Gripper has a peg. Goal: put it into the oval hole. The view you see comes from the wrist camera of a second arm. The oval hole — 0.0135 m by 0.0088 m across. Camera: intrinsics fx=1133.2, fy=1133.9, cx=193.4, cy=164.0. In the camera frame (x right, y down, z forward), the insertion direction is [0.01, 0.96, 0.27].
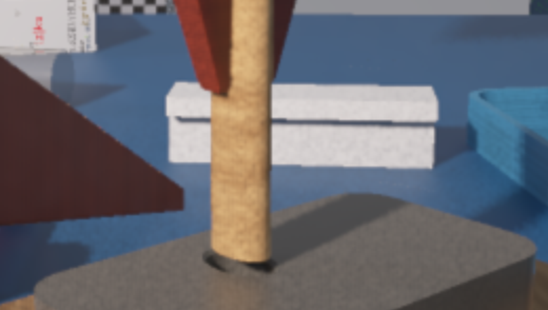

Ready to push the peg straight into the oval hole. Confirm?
Yes. It's lined up and straight, so slide it straight in.
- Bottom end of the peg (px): (240, 250)
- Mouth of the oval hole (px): (239, 261)
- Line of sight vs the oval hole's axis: 69°
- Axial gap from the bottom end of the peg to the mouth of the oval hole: 2.0 mm
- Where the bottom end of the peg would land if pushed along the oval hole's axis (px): (240, 262)
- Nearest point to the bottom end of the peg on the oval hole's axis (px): (239, 249)
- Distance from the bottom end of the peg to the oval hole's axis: 0.2 mm
